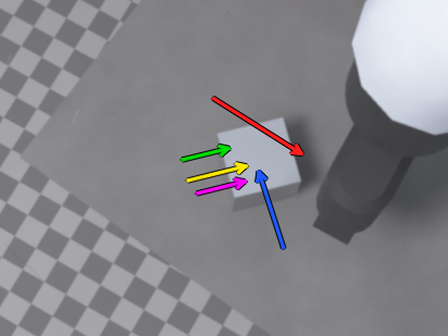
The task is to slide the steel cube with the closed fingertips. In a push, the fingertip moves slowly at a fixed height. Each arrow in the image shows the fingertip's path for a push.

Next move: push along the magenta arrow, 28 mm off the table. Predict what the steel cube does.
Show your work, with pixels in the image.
The push goes from [197, 193] to [244, 181].
In the image, it goes mostly right.
The center of mass is at [256, 166]. Projected to the push's height, it's at [258, 160].
The push's line passes below the center of mass.
Pushing right, below the center of mass, turns it counterclockwise.
Answer: It slides, and turns counterclockwise by about 20° (seen from above).
